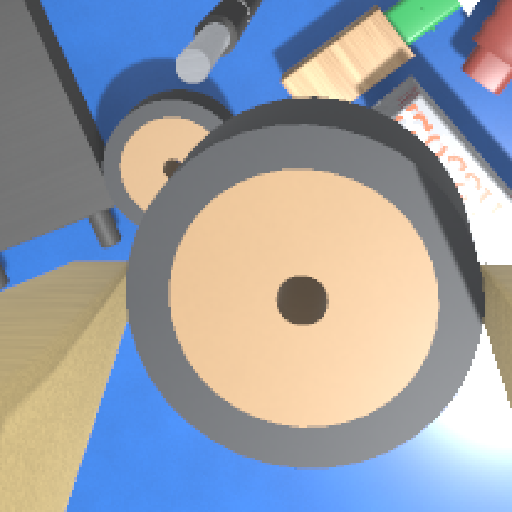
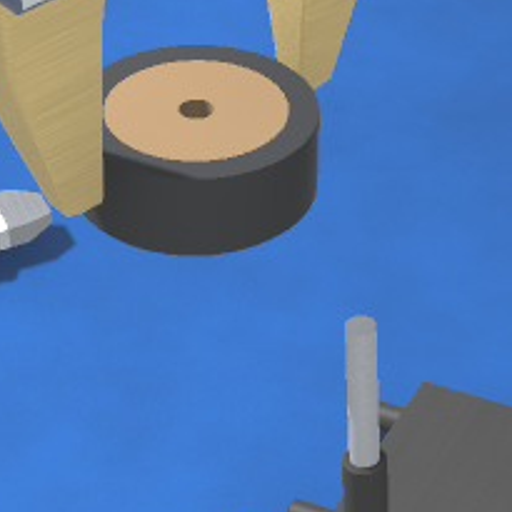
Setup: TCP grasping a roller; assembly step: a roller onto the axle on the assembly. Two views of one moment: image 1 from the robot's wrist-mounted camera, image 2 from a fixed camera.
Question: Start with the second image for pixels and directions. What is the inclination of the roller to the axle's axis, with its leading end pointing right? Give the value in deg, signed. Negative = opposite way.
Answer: -3
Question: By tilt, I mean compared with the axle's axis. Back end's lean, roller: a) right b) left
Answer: a
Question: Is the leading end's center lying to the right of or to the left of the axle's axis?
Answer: left
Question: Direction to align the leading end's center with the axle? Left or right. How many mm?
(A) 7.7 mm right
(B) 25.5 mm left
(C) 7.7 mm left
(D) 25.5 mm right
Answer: D
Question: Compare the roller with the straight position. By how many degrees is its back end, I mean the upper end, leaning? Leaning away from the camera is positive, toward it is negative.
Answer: +2°
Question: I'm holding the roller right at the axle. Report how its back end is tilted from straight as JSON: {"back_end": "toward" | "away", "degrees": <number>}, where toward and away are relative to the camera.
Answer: {"back_end": "away", "degrees": 2}
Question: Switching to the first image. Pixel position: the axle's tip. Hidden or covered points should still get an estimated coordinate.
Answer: (192, 66)
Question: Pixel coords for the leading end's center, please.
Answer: (313, 250)
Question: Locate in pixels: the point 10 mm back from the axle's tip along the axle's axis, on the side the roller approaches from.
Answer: (182, 78)
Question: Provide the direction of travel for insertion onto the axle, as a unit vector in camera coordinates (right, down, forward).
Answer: [0.02, -0.14, 0.99]
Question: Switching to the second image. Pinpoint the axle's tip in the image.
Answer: (360, 325)
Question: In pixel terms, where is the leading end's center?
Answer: (196, 187)
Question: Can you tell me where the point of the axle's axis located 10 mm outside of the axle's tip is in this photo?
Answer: (359, 278)
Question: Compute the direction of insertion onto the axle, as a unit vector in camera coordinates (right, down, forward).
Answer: [-0.02, 0.84, 0.53]
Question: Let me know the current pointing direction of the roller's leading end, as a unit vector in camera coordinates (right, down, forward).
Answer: [-0.08, 0.86, 0.50]
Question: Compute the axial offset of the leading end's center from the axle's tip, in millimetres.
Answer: 29.0 mm
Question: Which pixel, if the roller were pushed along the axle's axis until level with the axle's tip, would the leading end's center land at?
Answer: (206, 326)
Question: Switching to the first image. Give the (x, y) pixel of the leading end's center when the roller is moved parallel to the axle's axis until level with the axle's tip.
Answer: (316, 180)
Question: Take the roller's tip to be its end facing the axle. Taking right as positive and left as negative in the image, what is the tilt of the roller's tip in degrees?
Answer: 4°
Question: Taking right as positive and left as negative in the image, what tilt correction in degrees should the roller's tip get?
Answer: -4°
